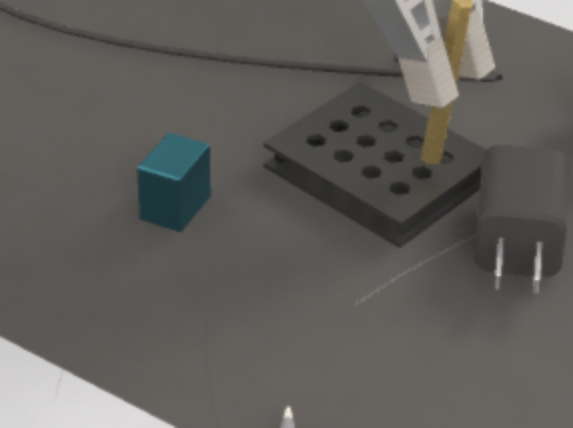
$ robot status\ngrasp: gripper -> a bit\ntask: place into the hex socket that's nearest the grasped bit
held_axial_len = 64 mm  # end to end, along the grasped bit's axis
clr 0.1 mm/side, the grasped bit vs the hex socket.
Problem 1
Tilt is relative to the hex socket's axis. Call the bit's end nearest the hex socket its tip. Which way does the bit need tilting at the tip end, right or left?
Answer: Right
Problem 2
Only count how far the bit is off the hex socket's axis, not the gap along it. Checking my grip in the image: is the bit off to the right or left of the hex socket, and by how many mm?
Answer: Right, 2.7 mm
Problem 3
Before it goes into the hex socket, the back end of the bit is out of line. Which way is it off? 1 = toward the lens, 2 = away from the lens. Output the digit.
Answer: 2
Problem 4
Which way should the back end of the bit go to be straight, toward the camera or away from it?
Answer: Toward the camera, by 5.0°.
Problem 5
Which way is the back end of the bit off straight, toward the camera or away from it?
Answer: Away from the camera, by 5.0°.
